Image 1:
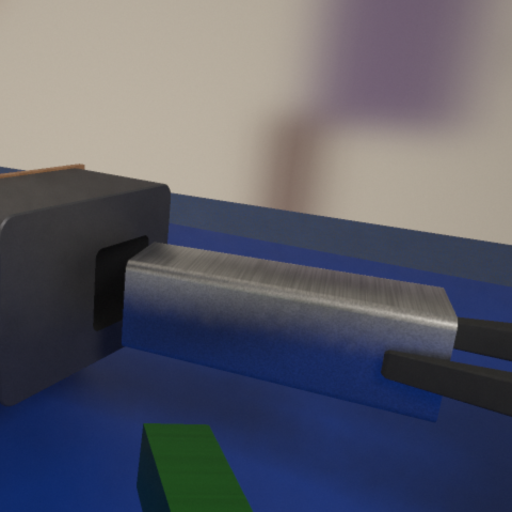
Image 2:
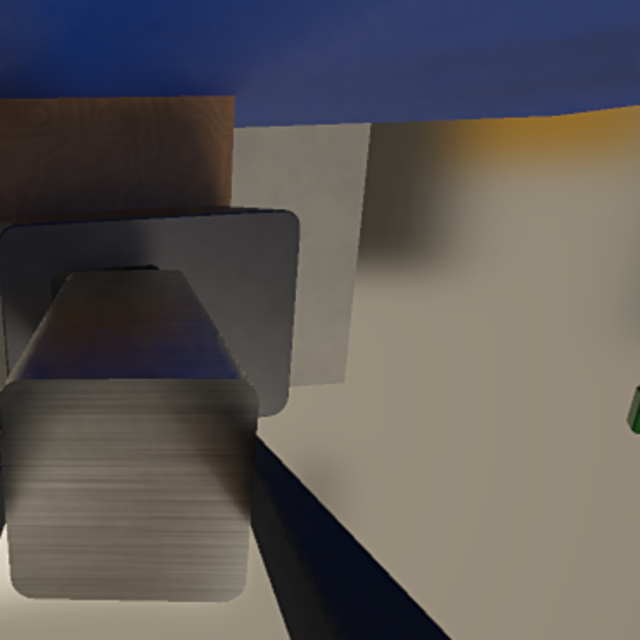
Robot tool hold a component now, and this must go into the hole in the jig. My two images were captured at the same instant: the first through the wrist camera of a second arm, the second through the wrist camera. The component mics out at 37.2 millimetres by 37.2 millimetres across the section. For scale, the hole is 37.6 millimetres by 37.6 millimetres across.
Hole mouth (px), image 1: (122, 282)
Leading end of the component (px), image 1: (139, 292)
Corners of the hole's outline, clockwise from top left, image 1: (95, 250), (149, 233), (144, 309), (92, 333)
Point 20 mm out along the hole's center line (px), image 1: (159, 294)
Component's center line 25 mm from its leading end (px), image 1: (197, 303)
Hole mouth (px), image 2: (108, 324)
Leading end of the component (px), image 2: (125, 329)
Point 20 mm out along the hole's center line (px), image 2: (125, 338)
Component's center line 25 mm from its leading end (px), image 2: (126, 349)
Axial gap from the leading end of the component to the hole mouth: 11.7 mm
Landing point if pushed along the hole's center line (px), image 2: (115, 322)
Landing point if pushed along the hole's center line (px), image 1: (118, 284)
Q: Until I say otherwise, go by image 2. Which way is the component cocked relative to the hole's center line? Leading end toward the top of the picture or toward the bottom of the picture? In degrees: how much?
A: 0.8° up
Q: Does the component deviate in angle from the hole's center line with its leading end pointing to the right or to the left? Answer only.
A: Right
